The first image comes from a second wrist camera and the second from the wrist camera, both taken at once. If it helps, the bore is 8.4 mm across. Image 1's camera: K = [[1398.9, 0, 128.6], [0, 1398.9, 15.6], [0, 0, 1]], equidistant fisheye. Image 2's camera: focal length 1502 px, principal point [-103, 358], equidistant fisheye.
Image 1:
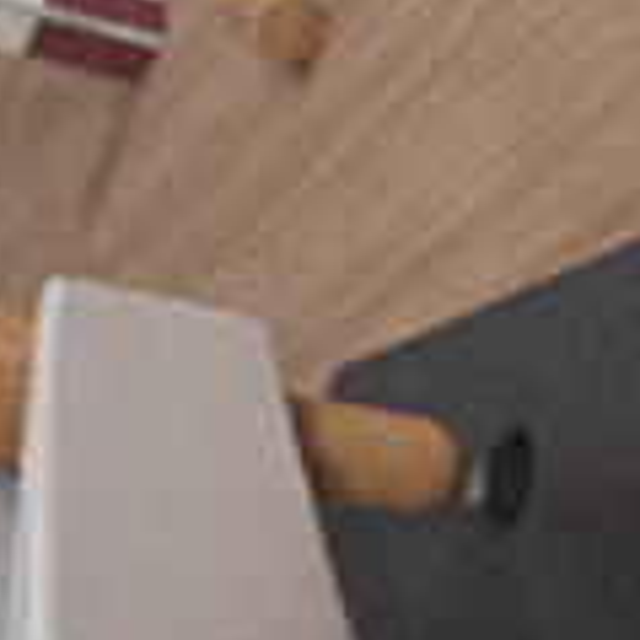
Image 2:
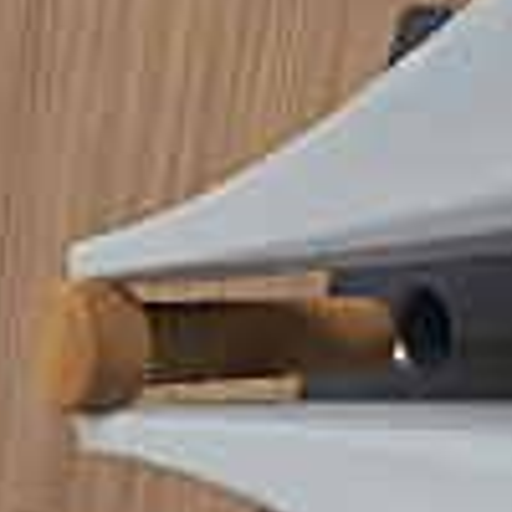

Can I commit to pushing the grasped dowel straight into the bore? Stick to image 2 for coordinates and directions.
Yes. It's lined up and straight, so slide it straight in.
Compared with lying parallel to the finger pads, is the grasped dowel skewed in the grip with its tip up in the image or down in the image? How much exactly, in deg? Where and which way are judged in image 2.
0°
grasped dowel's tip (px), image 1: [452, 471]
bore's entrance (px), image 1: [500, 478]
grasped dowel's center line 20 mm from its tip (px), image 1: [229, 434]
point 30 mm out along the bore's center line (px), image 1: [165, 421]
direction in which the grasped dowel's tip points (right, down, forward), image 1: [0.94, 0.26, 0.22]
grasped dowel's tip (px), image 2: [387, 333]
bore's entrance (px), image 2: [419, 331]
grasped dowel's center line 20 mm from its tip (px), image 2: [239, 339]
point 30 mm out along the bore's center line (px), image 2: [195, 341]
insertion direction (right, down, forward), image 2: [0.92, -0.04, 0.39]
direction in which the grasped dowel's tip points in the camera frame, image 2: [0.92, -0.04, 0.39]
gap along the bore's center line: 4.7 mm
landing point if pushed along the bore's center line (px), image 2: [419, 331]
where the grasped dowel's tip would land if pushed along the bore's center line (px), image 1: [500, 479]
